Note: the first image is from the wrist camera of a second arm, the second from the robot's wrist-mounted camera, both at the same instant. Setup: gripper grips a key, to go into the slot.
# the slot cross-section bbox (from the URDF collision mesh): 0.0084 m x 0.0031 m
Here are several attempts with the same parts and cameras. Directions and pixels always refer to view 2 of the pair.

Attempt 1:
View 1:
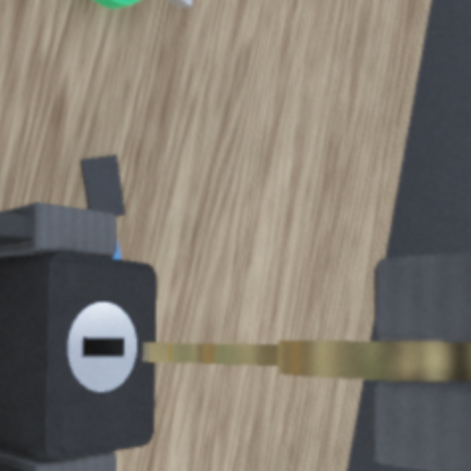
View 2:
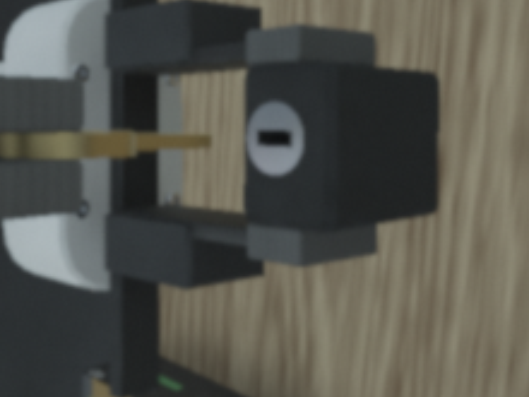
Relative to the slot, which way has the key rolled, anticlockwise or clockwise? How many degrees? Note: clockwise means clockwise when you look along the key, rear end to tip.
0°
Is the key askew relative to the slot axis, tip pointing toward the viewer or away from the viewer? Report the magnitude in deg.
Away, 4°
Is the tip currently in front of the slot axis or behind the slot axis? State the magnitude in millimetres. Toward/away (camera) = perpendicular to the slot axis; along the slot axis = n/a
Behind, 4.3 mm
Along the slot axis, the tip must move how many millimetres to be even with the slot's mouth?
14.2 mm

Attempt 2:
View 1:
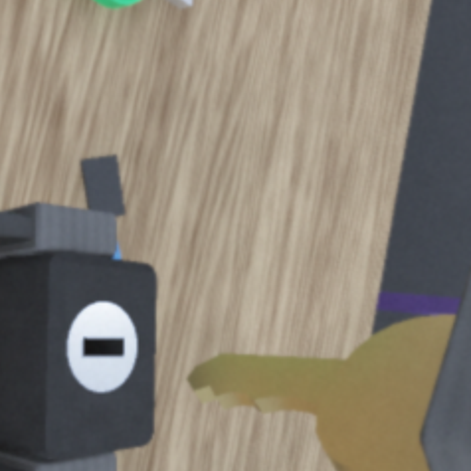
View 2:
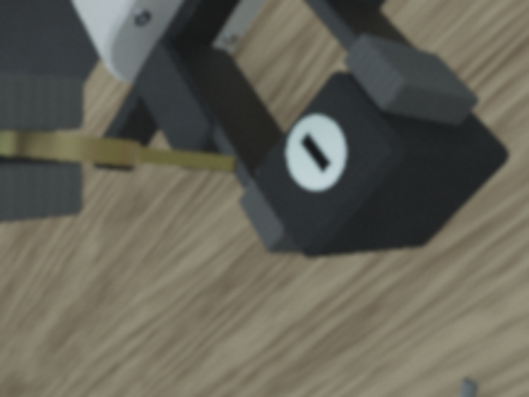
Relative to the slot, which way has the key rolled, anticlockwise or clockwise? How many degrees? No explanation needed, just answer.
Anticlockwise, 44°
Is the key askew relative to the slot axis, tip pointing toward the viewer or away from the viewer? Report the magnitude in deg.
Toward, 4°
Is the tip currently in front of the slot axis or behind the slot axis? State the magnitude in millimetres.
Behind, 2.8 mm
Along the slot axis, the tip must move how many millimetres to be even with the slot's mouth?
19.0 mm
